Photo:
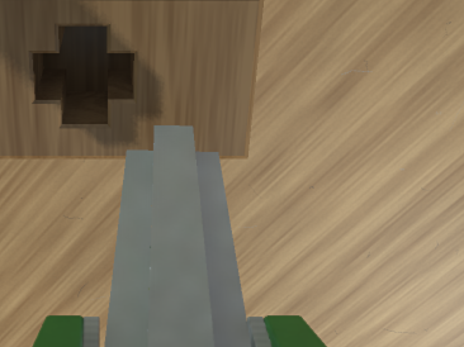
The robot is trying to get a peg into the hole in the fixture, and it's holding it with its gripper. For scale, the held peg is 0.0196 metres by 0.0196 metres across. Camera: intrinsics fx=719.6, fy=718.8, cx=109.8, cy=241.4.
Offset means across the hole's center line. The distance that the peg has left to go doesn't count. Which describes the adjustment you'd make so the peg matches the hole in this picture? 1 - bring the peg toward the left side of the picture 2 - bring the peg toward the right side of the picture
1
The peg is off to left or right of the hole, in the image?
Right
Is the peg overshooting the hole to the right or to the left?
right
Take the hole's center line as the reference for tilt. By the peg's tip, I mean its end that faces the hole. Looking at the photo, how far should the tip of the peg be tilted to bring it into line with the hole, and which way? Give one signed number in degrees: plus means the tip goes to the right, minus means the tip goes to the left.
-4°
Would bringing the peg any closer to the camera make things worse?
No
